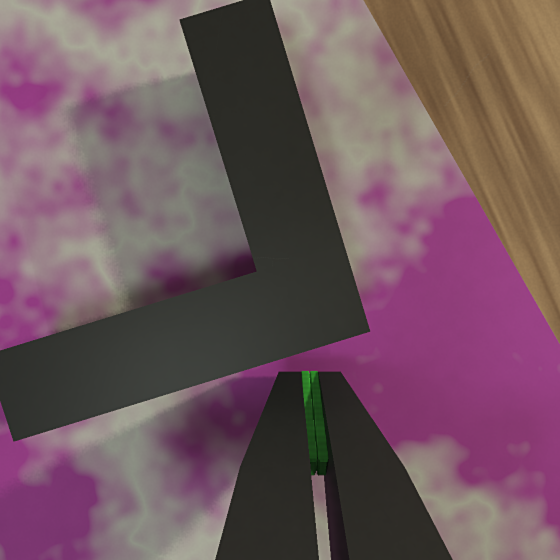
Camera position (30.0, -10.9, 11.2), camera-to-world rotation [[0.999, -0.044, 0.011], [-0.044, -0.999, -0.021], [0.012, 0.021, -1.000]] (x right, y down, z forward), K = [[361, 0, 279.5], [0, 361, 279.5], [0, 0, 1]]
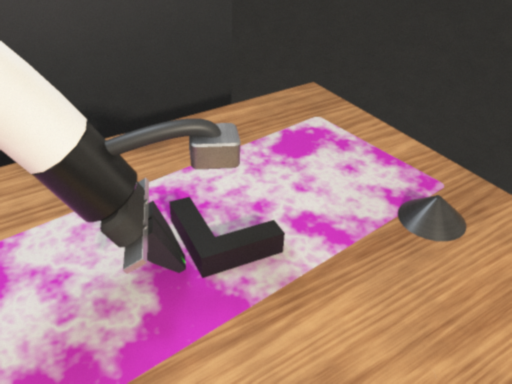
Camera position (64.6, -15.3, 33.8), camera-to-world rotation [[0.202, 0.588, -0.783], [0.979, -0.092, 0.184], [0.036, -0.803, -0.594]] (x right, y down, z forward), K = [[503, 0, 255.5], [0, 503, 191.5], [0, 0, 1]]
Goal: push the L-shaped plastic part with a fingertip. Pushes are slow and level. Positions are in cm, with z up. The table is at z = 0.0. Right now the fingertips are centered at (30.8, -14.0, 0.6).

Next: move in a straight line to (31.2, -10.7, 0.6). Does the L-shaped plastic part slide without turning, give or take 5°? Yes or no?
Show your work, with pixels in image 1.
The push goes from (308, 378) to (316, 264).
In image 1, it goes mostly up.
The center of mass is at (220, 259). Projected to the push's height, it's at (224, 260).
The push's line passes right of the center of mass.
Pushing up, right of the center of mass, turns it counterclockwise.
Answer: No

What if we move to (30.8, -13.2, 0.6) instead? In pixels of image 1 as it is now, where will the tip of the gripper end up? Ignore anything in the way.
(307, 351)
